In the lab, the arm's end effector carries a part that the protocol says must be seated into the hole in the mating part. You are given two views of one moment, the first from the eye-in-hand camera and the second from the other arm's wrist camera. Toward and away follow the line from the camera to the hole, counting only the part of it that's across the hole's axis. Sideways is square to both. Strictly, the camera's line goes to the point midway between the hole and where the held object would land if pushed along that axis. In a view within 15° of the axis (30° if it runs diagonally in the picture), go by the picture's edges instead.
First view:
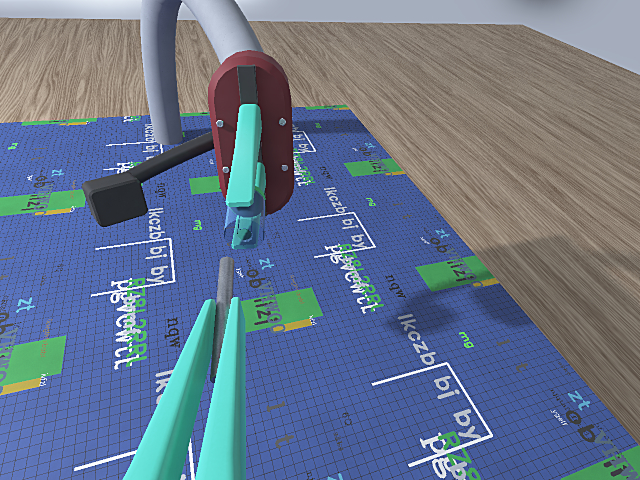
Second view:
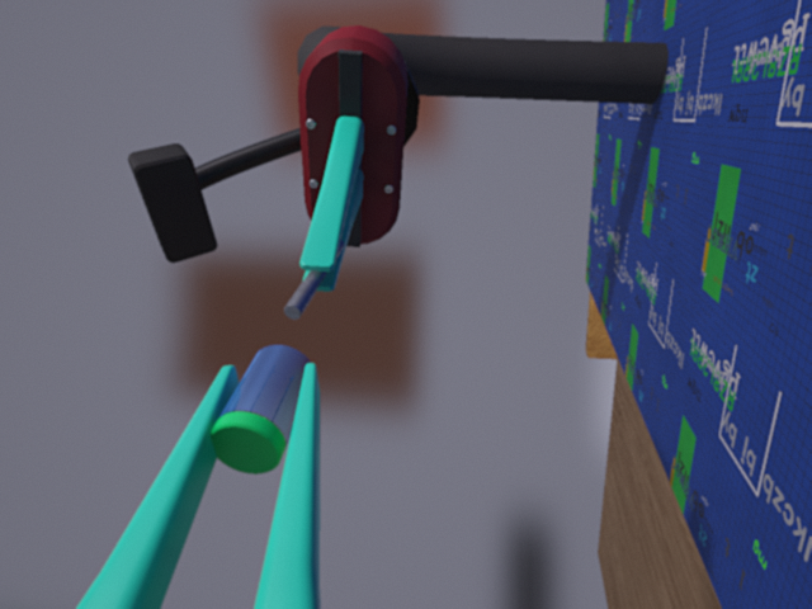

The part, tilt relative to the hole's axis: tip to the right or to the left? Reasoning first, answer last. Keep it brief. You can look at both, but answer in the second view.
Tip at (292, 312)
20 mm back along its center line: (312, 282)
If it were straight, that would be at (310, 281)
The difference has a component of 2.5 px to the right
At about 2.83 px/mm, that's 2.5 / 2.83 = 0.9 mm
Its tail end leans asin(0.9 / 20) = 3° that way, so its tip points to the left
=> Left

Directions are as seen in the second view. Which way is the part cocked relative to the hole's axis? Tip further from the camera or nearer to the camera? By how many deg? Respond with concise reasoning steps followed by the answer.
Tip at (292, 312)
20 mm back along its center line: (312, 282)
If it were straight, that would be at (310, 281)
The difference has a component of 0.6 px further from the camera
At about 2.25 px/mm, that's 0.6 / 2.25 = 0.3 mm
Its tail end leans asin(0.3 / 20) = 1° that way, so its tip points nearer to the camera
=> 1° nearer

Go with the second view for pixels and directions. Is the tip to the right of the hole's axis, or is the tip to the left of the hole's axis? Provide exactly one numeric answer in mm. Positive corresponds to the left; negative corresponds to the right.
6.0

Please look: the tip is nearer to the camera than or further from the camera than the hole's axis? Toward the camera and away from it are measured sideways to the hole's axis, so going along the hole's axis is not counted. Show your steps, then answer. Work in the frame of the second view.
The second view: tip at (292, 312), hole at (284, 369)
The first view: tip at (227, 261), hole at (244, 235)
Let g be the gap along the axis, d the offset away from the second view's camera, and s the offset to the right in the second view
s ≈ -6.0 mm
In the second view it looks 17.6 mm out along the axis: 0.72 g - 0.7 d - 0.02 s = 17.6
In the first view it looks -6.1 mm across the axis (right is positive): 0.78 d + 0.63 s = -6.1
Solving: g = 21.4 mm, d = -3.0 mm
=> Nearer

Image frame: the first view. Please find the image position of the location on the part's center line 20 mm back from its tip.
(224, 298)

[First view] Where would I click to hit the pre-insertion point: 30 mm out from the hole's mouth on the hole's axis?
(240, 281)

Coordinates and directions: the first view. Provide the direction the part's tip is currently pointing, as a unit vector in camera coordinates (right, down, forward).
[-0.13, -0.65, 0.75]

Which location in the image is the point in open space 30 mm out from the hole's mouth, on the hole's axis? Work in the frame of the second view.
(313, 312)

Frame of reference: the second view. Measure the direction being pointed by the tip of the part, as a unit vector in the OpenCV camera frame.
[-0.16, 0.52, -0.84]

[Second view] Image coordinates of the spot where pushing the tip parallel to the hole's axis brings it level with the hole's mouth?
(269, 354)

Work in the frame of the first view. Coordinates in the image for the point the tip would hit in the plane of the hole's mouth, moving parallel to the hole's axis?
(231, 229)

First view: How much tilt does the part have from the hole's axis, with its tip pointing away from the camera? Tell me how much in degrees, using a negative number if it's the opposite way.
-1

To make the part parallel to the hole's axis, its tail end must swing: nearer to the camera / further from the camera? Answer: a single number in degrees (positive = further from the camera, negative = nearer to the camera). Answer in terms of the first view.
-1
